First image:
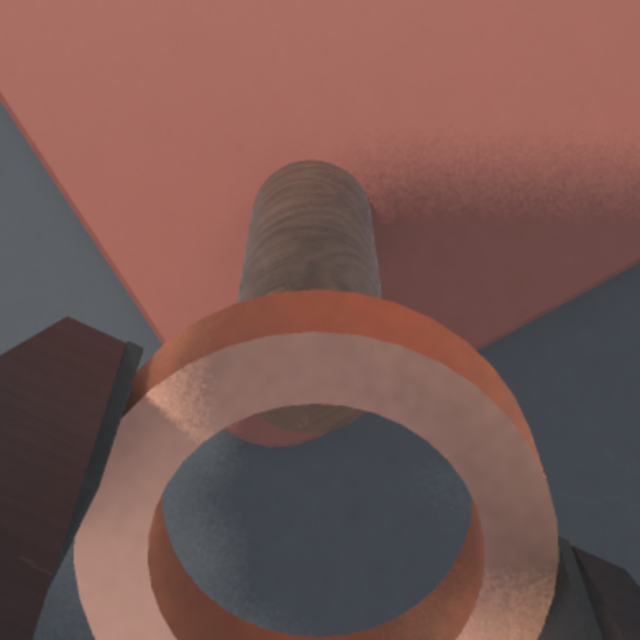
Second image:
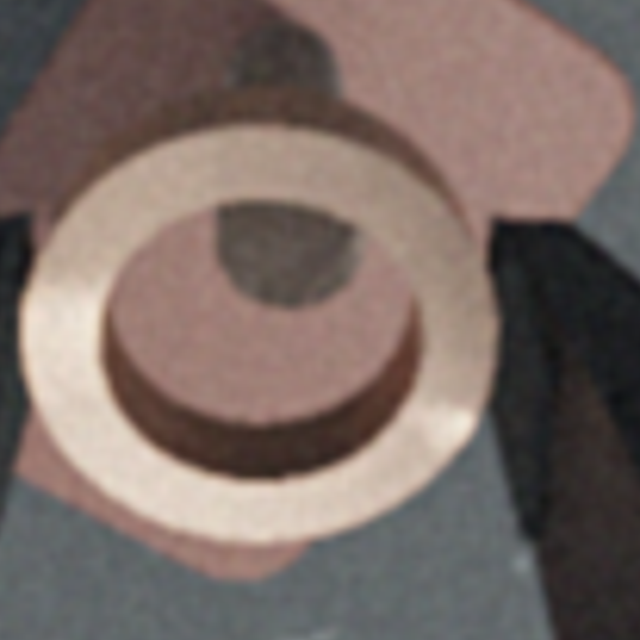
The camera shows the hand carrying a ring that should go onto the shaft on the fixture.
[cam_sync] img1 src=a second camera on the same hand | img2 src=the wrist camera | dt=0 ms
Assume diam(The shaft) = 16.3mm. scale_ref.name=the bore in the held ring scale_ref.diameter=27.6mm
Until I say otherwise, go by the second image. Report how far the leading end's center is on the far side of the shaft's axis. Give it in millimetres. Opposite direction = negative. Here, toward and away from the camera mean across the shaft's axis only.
-4.6
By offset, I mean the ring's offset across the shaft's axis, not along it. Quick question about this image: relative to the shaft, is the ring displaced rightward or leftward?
It's displaced leftward.
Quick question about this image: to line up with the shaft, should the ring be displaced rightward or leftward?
It should be displaced rightward.
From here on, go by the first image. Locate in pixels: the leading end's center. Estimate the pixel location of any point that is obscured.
(317, 500)
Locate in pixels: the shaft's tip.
(309, 359)
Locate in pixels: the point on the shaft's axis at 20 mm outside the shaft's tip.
(307, 440)
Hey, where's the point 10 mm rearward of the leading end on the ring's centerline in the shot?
(316, 555)
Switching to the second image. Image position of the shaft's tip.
(290, 241)
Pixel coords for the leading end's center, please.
(259, 291)
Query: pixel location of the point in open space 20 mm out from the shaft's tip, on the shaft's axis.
(294, 332)
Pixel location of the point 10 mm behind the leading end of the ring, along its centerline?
(260, 345)
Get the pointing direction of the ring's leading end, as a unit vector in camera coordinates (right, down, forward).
[-0.02, -0.30, 0.95]
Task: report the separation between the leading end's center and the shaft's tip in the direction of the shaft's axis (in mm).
20.7 mm
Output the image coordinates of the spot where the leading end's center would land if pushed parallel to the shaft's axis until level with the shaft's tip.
(260, 201)
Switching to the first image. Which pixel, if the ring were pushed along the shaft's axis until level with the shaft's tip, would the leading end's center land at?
(317, 409)
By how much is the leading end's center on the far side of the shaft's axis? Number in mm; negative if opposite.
+5.5
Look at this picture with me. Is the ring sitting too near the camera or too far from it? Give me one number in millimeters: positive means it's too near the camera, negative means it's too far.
-5.5 mm
